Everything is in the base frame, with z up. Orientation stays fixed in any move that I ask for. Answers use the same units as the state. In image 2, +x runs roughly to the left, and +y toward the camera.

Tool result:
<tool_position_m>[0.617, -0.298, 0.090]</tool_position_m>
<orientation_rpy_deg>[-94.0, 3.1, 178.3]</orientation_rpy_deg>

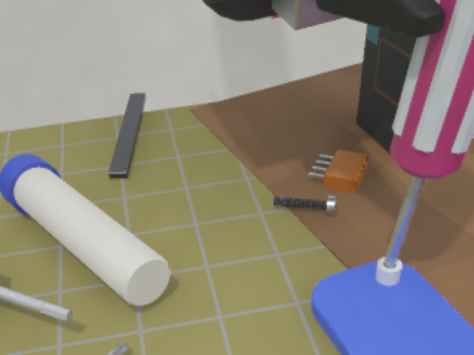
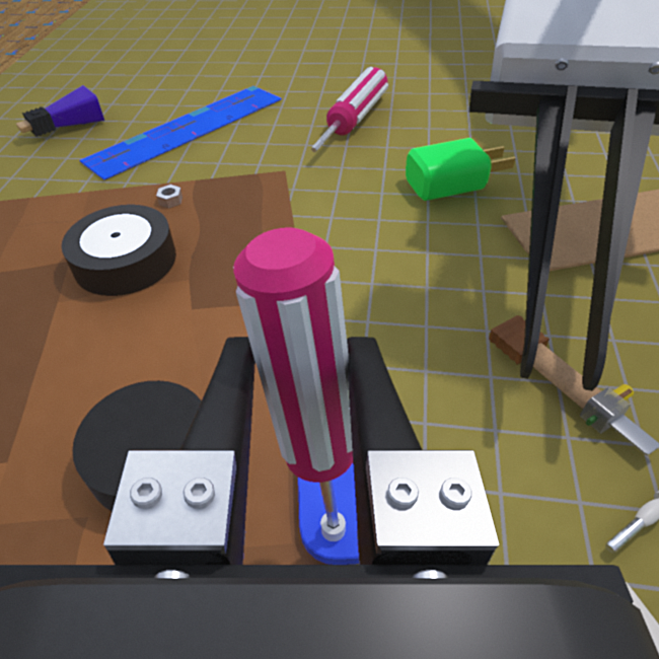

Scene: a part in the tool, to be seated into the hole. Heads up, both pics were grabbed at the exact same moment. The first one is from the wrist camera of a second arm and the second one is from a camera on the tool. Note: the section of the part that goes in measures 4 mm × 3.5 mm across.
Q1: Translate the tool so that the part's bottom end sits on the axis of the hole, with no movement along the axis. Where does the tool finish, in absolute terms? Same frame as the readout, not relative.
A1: [0.617, -0.298, 0.090]

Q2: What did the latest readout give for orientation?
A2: [-94.0, 3.1, 178.3]
